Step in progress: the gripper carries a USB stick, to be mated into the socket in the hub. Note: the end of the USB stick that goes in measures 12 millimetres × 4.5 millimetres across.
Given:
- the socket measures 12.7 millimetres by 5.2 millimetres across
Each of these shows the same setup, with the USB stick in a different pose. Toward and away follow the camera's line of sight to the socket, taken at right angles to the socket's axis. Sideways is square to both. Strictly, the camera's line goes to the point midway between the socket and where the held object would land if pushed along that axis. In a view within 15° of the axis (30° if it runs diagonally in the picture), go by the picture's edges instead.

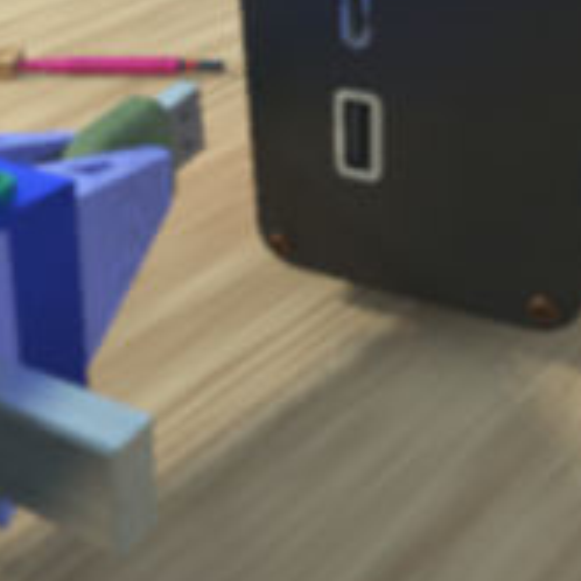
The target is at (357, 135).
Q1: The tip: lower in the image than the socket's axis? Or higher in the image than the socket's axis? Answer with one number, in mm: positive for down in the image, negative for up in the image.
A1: -20
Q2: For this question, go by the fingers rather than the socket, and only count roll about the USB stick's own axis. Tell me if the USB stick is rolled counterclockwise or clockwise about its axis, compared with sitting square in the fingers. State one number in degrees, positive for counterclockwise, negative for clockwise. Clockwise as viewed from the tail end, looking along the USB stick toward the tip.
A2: 0
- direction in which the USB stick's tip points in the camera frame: [0.54, -0.46, 0.71]

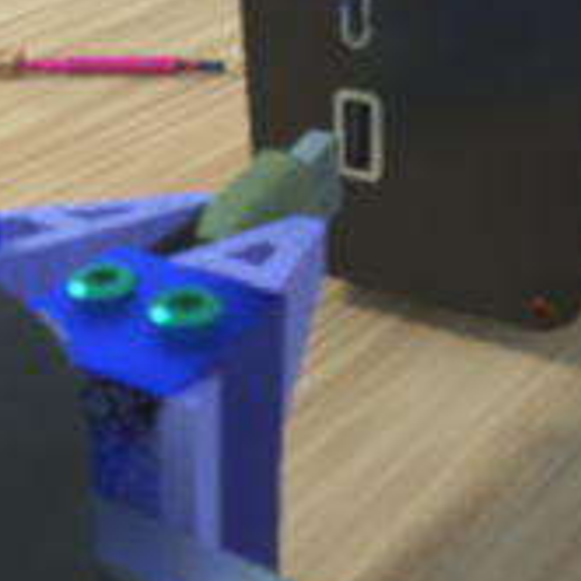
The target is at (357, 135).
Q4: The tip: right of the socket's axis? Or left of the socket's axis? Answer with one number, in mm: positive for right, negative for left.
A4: 0
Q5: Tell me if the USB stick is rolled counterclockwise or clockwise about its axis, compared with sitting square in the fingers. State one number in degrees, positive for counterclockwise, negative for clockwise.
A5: 0
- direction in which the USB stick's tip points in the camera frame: [0.54, -0.46, 0.71]

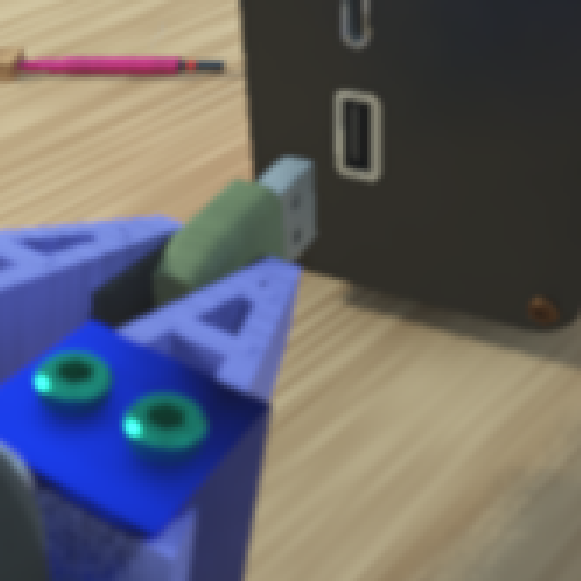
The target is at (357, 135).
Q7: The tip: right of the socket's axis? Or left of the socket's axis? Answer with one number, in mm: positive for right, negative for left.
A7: 0
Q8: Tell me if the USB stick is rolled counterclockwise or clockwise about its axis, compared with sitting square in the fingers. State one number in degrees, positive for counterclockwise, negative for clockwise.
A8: 7
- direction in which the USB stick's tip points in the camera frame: [0.54, -0.46, 0.71]

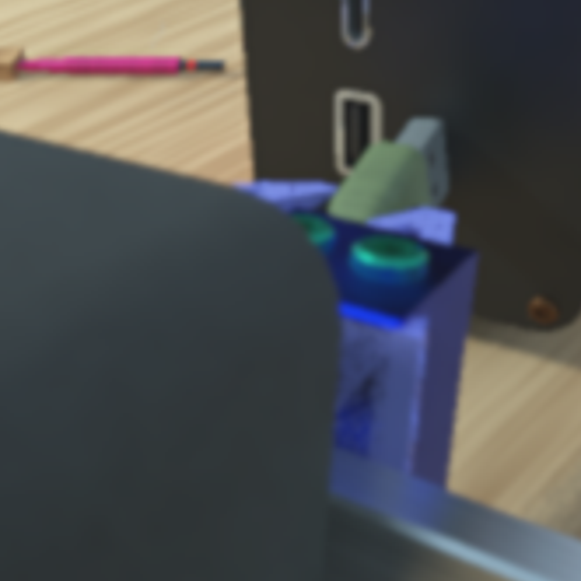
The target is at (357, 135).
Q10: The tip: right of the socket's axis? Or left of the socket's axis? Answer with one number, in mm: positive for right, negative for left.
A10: 10
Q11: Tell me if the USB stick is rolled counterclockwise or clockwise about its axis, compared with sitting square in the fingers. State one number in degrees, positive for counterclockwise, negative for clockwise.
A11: 5
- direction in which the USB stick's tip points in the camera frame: [0.50, -0.52, 0.69]

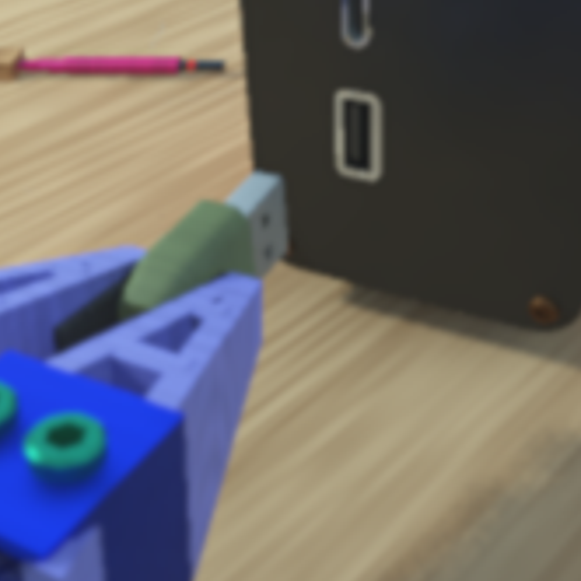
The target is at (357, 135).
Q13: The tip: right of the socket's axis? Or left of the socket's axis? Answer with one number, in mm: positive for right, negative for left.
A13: -1
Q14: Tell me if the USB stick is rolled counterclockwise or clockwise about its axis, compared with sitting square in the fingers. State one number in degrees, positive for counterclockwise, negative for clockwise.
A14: 0
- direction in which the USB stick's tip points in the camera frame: [0.52, -0.49, 0.70]

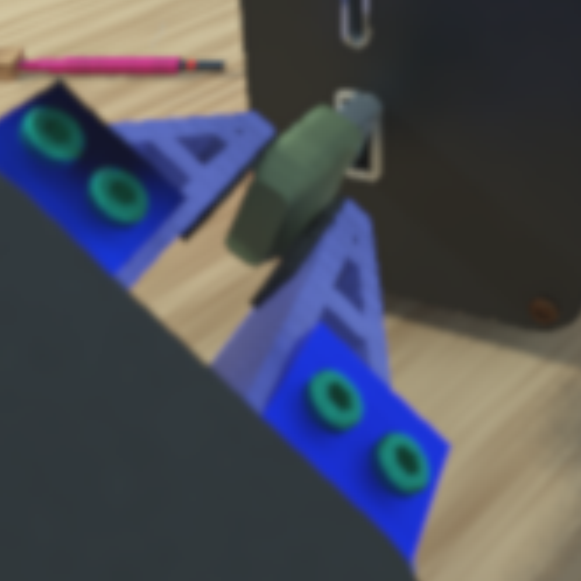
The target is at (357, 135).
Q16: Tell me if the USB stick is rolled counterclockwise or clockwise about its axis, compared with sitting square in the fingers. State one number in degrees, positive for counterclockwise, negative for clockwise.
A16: 17
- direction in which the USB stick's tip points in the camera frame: [0.54, -0.43, 0.72]

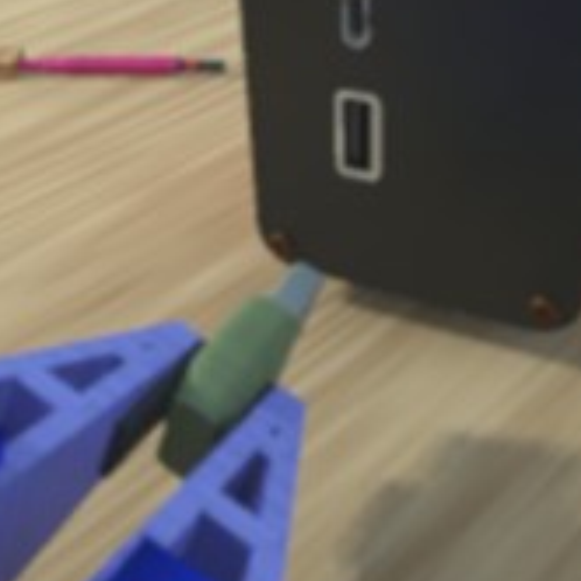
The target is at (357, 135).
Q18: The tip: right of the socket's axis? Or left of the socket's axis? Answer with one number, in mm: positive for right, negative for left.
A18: 9
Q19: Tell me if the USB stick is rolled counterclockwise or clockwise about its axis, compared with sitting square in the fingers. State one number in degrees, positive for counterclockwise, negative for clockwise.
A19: 0
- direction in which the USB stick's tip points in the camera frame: [0.53, -0.46, 0.71]

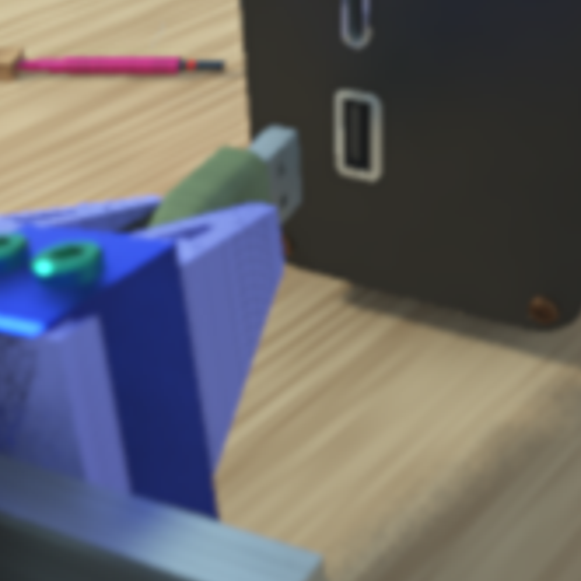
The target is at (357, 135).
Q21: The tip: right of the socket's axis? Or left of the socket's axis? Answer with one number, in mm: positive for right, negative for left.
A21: -5
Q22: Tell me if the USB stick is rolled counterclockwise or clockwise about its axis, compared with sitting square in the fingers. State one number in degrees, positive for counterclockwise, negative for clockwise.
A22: -9
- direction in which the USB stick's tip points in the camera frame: [0.54, -0.46, 0.71]
